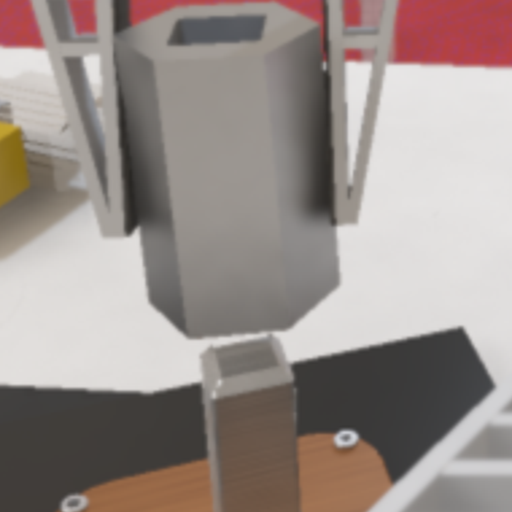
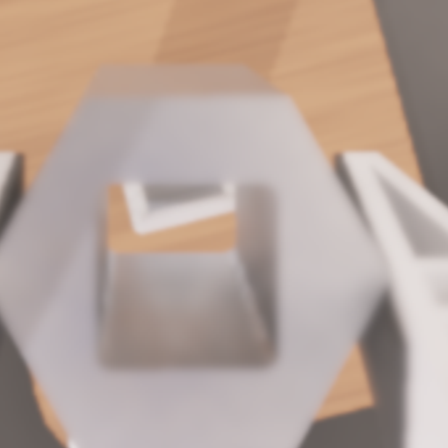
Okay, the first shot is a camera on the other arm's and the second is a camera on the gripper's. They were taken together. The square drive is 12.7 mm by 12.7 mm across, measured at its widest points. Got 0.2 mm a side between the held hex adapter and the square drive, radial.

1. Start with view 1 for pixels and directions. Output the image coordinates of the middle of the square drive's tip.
(245, 356)
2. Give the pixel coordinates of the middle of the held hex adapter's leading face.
(246, 295)
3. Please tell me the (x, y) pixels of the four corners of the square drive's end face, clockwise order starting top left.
(206, 345), (272, 331), (285, 368), (217, 383)
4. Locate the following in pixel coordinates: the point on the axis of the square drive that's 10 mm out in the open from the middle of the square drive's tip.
(242, 304)
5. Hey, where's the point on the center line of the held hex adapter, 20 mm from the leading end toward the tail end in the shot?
(234, 180)
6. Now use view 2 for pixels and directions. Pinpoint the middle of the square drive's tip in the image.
(177, 164)
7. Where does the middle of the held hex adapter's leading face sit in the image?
(171, 188)
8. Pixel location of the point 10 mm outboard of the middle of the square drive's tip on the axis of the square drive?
(176, 167)
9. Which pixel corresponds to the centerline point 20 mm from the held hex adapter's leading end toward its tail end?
(177, 220)
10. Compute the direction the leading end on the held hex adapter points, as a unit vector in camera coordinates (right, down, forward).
[-0.03, 0.06, 1.00]
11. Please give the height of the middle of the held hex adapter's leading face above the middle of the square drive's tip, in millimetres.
10
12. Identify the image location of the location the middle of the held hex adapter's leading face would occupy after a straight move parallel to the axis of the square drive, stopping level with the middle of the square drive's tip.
(172, 183)
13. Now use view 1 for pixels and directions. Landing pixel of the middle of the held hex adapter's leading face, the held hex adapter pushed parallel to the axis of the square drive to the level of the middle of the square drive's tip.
(249, 348)
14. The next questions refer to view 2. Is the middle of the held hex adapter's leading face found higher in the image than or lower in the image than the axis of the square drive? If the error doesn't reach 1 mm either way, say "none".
Lower
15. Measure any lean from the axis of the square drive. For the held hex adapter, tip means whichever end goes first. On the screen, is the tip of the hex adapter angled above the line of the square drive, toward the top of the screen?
Yes
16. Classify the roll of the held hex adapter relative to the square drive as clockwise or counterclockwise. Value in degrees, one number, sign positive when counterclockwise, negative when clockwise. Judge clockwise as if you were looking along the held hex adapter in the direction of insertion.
-13.9
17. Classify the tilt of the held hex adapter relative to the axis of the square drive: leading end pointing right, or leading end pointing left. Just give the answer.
Left
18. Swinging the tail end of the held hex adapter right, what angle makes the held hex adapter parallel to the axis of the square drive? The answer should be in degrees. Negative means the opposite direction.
-2.3
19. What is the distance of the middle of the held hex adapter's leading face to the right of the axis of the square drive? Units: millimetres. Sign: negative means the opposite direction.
0
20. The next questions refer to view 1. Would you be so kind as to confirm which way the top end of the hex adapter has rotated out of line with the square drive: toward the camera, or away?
Away
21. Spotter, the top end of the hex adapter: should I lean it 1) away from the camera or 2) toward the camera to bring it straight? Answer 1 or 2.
2
